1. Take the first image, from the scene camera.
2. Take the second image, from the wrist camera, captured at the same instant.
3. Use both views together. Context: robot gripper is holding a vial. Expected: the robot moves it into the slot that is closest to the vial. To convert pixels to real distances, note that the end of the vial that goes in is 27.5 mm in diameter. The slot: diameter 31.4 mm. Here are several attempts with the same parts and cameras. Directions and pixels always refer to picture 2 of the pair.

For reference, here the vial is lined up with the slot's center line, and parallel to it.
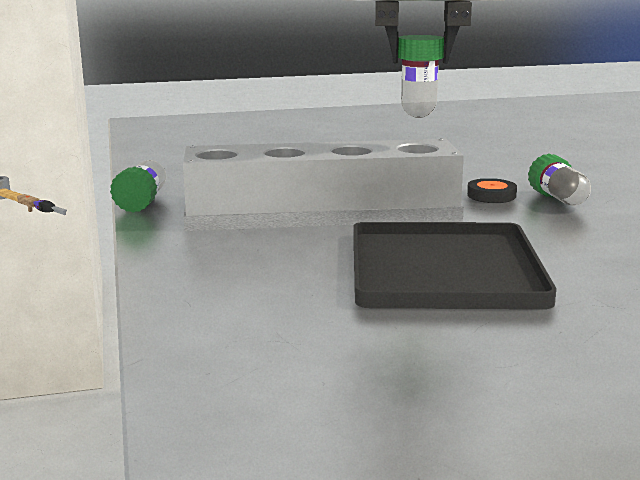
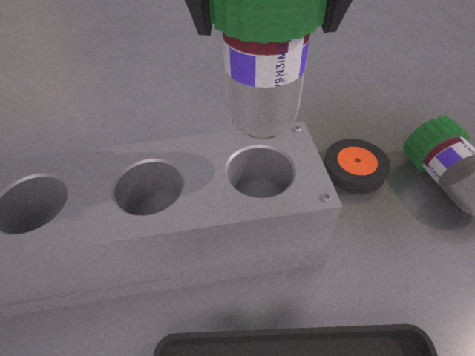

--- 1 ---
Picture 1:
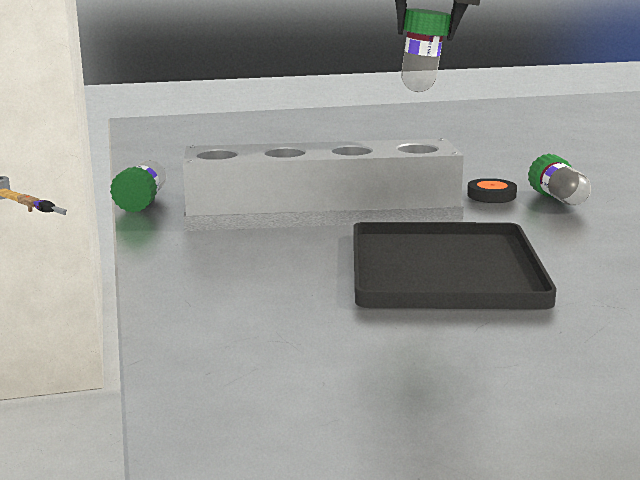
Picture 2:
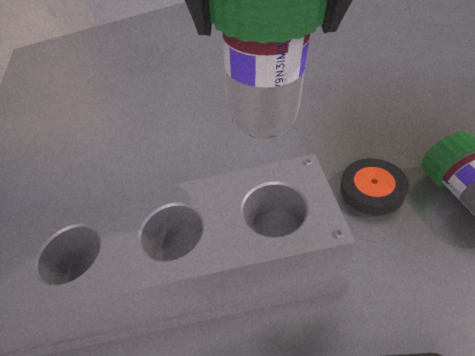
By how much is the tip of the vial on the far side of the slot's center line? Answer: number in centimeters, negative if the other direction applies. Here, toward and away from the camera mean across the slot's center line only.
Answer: 0.94

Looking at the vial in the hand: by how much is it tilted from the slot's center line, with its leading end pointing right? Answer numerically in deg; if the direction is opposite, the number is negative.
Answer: -6.8

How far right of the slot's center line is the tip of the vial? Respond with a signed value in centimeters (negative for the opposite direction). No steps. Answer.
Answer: -0.15

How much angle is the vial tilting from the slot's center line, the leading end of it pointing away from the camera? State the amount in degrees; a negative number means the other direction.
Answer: 0.4
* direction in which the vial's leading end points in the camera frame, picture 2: [0.03, 0.64, 0.77]

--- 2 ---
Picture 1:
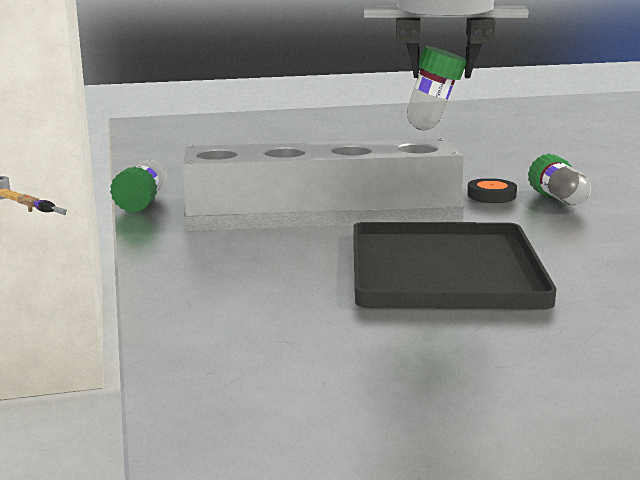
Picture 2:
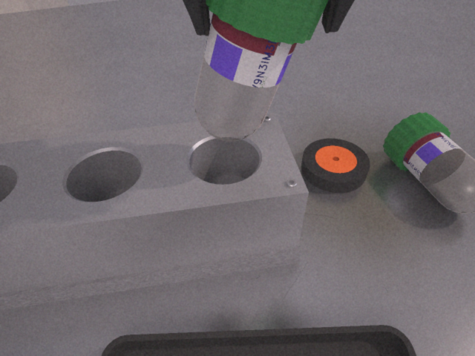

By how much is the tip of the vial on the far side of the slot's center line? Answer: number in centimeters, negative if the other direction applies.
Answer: -0.29

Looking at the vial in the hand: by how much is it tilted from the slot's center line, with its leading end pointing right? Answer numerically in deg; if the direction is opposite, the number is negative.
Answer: -17.7

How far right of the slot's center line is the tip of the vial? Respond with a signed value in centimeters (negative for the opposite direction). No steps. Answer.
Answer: -0.02

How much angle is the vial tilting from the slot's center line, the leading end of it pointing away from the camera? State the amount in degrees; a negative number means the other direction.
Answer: 1.6
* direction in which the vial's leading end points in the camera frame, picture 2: [-0.28, 0.67, 0.69]

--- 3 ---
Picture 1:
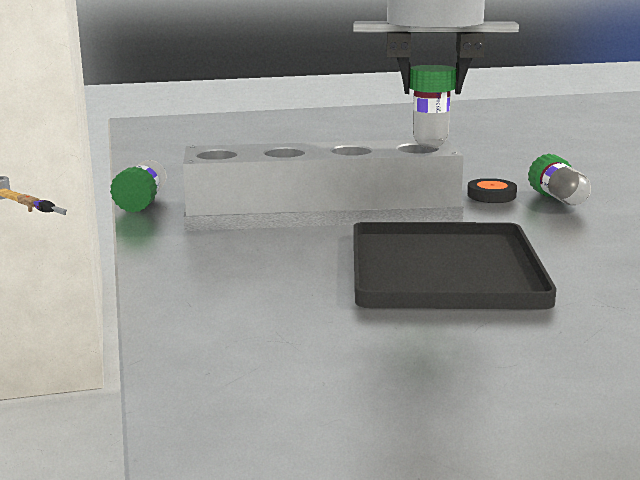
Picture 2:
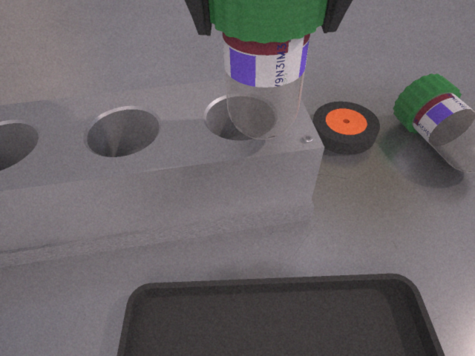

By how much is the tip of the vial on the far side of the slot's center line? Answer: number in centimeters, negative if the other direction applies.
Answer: -1.46

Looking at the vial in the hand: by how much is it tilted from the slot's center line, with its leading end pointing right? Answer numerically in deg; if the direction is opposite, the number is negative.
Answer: 0.0

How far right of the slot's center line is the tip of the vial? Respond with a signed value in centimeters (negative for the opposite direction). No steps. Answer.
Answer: 0.93

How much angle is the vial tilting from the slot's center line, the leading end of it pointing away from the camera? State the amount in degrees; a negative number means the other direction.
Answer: 0.0
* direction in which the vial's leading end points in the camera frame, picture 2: [0.03, 0.64, 0.77]
